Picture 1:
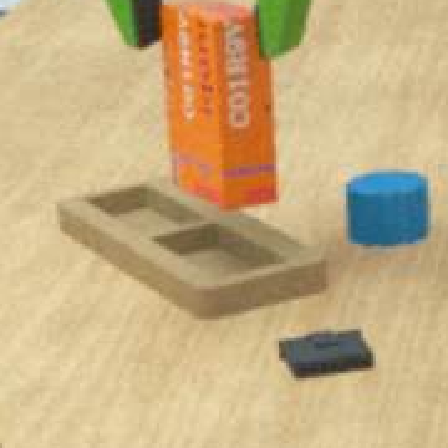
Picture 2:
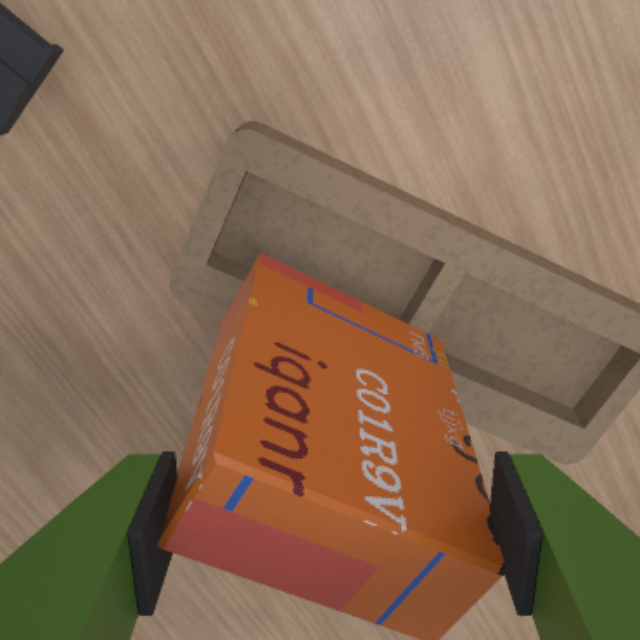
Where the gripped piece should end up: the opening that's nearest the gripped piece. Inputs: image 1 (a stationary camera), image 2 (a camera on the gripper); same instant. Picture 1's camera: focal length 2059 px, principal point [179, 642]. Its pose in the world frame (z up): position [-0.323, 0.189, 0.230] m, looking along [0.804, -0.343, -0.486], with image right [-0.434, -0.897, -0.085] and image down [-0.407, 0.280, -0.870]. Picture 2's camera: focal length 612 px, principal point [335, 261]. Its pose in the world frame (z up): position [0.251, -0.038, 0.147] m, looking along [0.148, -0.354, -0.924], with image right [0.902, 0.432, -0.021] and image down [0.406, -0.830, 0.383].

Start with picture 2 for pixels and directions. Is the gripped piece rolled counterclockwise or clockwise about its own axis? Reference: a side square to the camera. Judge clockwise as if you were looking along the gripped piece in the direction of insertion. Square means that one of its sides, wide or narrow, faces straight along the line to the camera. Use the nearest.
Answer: clockwise
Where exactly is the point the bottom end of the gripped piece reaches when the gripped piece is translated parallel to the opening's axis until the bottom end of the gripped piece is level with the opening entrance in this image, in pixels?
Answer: [334, 297]
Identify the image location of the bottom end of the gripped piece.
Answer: [332, 328]
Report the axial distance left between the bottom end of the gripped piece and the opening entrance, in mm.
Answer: 16.0
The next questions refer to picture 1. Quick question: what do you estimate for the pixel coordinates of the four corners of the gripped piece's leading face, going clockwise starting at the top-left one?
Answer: [175, 185], [222, 177], [275, 202], [225, 210]
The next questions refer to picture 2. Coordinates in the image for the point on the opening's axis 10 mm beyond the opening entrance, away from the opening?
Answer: [323, 281]
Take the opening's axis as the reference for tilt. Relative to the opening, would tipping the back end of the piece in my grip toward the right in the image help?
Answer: No
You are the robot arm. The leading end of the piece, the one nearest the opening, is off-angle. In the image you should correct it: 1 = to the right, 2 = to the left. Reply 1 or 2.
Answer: 1
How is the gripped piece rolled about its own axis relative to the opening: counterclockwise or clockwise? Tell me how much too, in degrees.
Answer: 4° clockwise
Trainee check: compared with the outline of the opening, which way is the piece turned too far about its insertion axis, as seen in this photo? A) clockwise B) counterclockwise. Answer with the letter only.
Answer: A
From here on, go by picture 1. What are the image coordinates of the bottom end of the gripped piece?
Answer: [224, 193]
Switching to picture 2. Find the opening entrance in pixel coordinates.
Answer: [324, 264]
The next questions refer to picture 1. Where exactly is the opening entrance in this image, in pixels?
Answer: [216, 249]
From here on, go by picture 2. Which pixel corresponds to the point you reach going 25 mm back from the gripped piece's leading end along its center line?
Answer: [333, 401]
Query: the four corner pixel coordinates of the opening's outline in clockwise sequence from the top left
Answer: [246, 170], [445, 263], [395, 347], [205, 264]
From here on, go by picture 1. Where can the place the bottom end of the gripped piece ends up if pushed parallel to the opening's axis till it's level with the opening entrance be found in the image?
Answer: [227, 240]
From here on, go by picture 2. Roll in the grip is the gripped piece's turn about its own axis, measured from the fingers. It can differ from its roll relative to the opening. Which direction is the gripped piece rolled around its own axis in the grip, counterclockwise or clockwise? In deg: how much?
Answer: 29° clockwise
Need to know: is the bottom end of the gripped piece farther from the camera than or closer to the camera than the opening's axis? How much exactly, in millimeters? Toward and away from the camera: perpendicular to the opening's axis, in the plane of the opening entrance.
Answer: 8.7 mm farther
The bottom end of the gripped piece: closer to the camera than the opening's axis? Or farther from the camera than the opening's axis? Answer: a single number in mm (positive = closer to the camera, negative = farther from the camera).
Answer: -8.7
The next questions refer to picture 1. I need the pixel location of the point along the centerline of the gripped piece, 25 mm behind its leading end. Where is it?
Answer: [219, 117]
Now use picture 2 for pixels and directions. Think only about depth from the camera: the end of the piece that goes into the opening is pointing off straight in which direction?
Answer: Toward the camera
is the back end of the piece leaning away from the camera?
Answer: yes
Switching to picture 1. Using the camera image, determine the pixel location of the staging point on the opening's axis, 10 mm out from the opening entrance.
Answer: [214, 220]
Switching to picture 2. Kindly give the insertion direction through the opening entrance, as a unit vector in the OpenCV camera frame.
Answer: [0.02, -0.38, 0.92]
